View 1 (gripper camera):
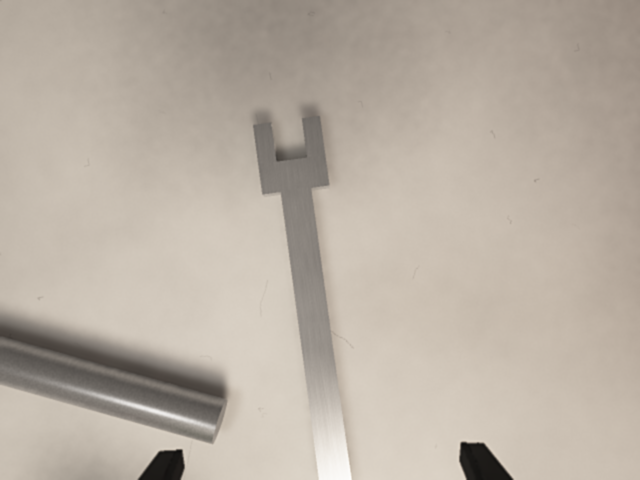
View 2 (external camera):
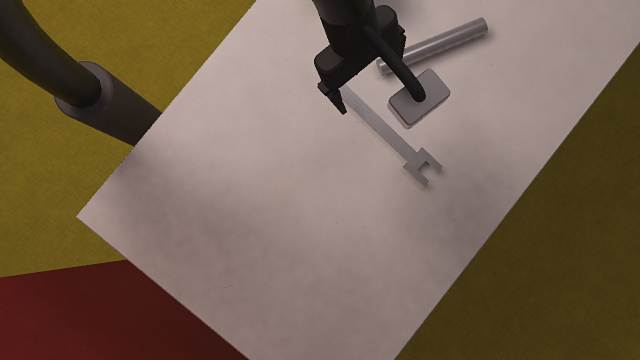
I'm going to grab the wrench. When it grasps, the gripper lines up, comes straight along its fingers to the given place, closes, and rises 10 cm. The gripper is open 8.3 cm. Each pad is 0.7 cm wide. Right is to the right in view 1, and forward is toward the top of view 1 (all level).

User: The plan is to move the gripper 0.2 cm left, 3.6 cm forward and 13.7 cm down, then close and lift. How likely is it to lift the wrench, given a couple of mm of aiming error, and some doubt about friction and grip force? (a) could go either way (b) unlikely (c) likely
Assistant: c

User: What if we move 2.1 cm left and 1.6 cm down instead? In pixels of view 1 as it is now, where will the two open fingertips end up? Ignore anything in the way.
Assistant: (137, 436) and (383, 430)

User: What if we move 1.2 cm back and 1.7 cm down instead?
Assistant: (198, 471) and (444, 464)

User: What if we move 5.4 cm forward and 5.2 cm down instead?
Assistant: (223, 274) and (419, 269)

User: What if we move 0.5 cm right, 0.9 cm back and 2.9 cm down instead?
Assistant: (221, 446) and (448, 440)
